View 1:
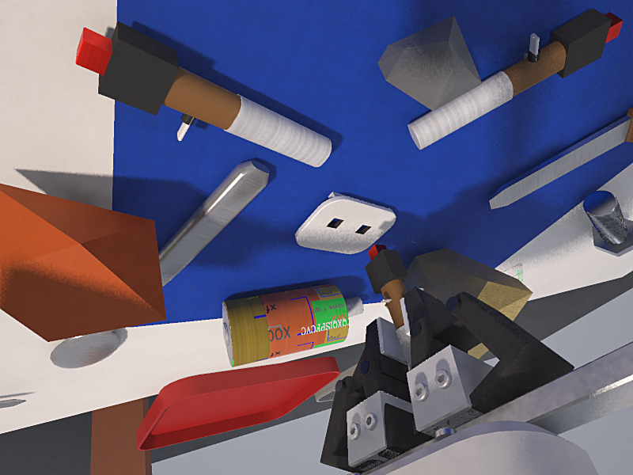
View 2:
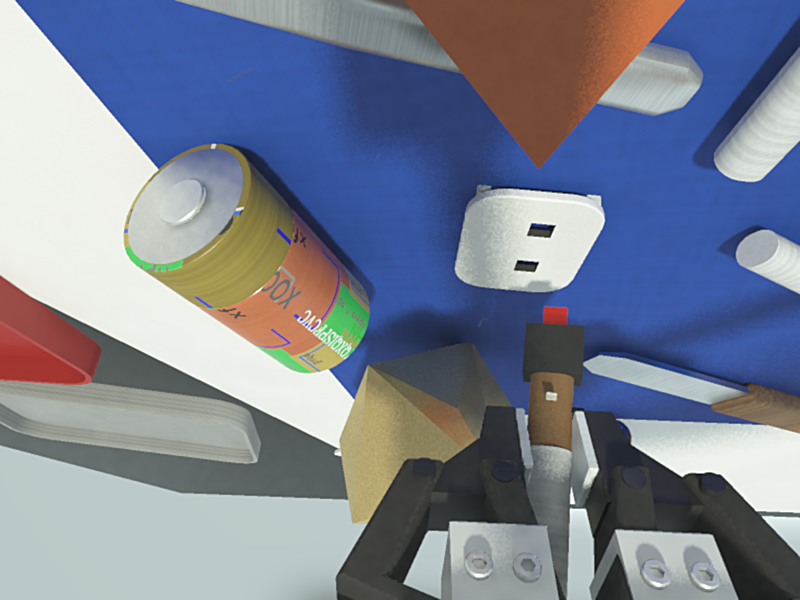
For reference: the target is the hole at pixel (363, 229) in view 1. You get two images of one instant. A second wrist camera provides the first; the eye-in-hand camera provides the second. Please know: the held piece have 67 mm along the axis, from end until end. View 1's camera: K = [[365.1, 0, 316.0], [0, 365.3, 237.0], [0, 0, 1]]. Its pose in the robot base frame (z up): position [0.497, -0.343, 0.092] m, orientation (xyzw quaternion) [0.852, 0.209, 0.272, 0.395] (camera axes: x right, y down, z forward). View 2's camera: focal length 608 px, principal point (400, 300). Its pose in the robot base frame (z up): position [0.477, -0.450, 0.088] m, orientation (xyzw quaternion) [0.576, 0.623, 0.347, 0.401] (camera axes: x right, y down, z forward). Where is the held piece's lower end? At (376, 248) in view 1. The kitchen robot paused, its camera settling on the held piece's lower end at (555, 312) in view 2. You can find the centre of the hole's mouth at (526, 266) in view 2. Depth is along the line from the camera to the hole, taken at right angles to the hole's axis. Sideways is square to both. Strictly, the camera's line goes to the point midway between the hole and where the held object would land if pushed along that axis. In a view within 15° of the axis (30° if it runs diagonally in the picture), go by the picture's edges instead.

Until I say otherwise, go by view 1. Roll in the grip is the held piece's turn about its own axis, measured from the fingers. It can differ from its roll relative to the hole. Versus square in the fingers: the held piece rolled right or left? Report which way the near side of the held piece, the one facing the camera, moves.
left
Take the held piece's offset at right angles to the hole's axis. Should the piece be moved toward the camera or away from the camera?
away from the camera
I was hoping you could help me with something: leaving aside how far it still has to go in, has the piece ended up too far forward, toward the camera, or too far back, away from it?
forward
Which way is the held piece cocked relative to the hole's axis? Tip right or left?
right
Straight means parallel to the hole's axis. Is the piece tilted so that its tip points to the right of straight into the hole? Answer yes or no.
yes
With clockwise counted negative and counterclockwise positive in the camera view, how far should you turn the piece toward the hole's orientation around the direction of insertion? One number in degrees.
-12°
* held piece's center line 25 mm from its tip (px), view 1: (398, 303)
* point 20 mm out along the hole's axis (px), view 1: (380, 266)
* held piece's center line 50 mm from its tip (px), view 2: (544, 524)
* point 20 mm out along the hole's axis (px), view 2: (525, 335)
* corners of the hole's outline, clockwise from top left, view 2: (517, 259), (539, 261), (535, 272), (513, 270)
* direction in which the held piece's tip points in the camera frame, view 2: [0.16, -0.88, 0.45]
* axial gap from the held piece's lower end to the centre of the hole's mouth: 16 mm
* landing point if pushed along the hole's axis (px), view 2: (554, 256)
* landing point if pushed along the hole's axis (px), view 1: (362, 219)
